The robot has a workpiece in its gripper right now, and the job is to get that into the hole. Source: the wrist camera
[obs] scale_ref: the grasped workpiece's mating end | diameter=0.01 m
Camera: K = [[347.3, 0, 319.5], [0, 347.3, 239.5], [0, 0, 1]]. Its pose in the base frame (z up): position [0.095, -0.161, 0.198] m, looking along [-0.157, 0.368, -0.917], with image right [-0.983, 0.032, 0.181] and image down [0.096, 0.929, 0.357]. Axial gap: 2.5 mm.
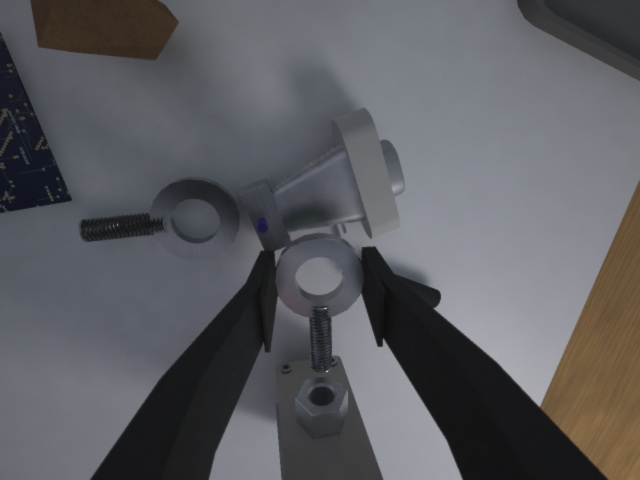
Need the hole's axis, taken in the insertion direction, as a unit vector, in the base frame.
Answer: [0.01, 1.00, 0.00]
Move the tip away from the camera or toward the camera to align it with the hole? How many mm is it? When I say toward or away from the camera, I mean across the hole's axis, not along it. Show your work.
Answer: Tip at (321, 365), hole at (321, 394)
Gap along the axis ≈ 2.5 mm
Pushed straight in, it lands at (321, 370)
Its miss has a component of 23.8 px away from the camera
Scale that way ≈ 1.69 px/mm
Offset = 23.8 / 1.69 = 14.1 mm
=> toward, 14.1 mm
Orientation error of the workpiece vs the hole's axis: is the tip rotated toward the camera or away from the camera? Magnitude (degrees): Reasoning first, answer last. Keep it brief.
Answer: Tip at (321, 365)
50 mm back along its center line: (319, 266)
If it were straight, that would be at (318, 267)
The difference has a component of 1.2 px away from the camera
At about 1.08 px/mm, that's 1.2 / 1.08 = 1.1 mm
Its tail end leans asin(1.1 / 50) = 1° that way, so its tip points toward the camera
=> toward, 1 degree
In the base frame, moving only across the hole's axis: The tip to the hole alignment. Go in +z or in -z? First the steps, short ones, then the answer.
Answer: Move right ≈ -0.3 mm, along [-0.99, 0.01, 0.16]
Move away from the camera ≈ -14.1 mm, along [-0.16, 0.00, -0.99]
z: -0.3 × 0.16 + -14.1 × -0.99 = 13.9 mm
=> +z
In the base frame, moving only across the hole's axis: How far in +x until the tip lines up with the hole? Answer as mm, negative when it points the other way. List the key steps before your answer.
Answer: Move right ≈ -0.3 mm, along [-0.99, 0.01, 0.16]
Move away from the camera ≈ -14.1 mm, along [-0.16, 0.00, -0.99]
x: -0.3 × -0.99 + -14.1 × -0.16 = 2.6 mm
=> 2.6
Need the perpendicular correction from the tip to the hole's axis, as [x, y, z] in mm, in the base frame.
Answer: [2.5, 0.0, 13.9]
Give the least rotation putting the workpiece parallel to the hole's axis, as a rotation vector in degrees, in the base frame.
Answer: [-1, 0, 1]
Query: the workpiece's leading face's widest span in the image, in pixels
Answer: 21 px
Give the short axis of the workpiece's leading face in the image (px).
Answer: 14 px
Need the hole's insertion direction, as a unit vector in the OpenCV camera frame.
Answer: [0.03, 0.93, 0.37]
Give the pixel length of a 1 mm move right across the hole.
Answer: 2.4
